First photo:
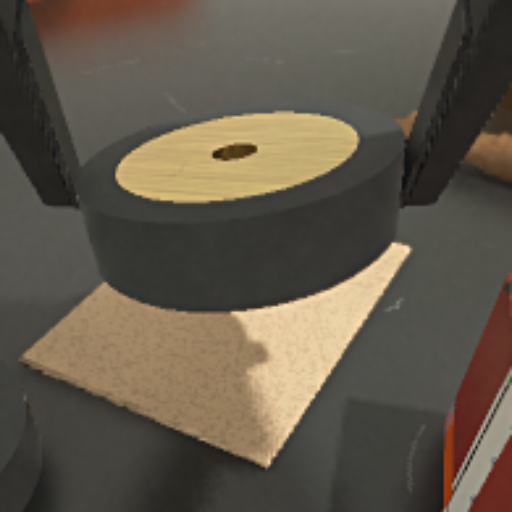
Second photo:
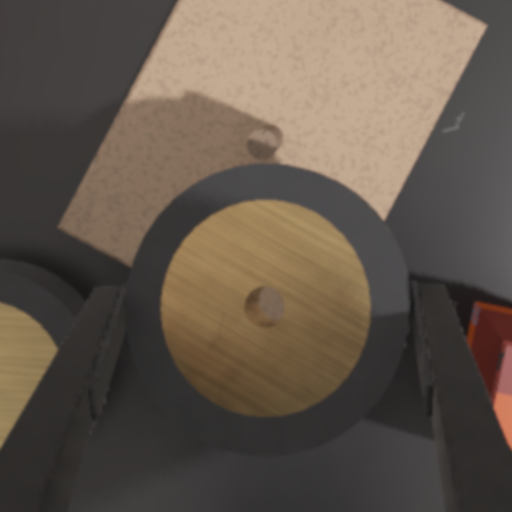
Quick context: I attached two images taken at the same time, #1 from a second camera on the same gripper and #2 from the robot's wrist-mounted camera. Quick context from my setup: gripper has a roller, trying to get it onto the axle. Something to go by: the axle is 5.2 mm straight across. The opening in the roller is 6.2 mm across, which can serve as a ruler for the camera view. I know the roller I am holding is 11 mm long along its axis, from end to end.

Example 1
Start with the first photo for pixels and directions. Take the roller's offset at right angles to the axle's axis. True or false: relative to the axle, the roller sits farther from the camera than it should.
False
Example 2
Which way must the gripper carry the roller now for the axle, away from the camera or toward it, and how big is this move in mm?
Away from the camera, 25.0 mm.
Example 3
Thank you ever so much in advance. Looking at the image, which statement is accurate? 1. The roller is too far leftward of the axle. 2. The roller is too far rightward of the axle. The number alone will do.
2
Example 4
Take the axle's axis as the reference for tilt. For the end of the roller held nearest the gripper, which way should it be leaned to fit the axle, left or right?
right
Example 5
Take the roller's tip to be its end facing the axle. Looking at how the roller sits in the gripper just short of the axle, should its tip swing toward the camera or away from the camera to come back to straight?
Its tip should swing 7° away from the camera.
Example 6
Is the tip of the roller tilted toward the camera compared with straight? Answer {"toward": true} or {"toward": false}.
{"toward": true}
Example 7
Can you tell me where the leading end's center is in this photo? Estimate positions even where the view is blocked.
(243, 237)
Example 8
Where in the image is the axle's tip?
(227, 185)
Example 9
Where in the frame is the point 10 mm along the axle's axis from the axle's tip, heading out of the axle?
(227, 123)
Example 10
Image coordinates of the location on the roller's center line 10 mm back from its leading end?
(235, 162)
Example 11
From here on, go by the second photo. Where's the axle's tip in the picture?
(262, 144)
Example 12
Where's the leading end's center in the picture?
(277, 300)
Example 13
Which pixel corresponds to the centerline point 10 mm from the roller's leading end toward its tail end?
(266, 306)
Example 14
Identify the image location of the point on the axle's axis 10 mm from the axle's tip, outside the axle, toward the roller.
(257, 147)
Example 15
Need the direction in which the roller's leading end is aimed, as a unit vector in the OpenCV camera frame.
[0.11, 0.13, 0.99]
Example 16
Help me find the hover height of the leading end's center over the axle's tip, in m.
0.0051 m
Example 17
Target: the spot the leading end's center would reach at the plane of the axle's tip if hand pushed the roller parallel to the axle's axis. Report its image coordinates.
(278, 294)
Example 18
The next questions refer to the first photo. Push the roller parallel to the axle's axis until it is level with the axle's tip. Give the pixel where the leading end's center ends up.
(242, 268)
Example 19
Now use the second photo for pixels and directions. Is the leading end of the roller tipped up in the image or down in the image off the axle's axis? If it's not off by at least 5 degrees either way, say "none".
Down
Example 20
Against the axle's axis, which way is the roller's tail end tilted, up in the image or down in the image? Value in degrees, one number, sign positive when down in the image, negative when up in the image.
-7
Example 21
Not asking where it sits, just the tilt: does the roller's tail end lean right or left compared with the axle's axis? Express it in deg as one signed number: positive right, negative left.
-7
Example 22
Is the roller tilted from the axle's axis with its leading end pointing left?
No
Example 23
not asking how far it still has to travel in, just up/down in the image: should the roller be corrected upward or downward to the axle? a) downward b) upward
b
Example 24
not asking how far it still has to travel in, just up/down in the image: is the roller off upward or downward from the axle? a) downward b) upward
a
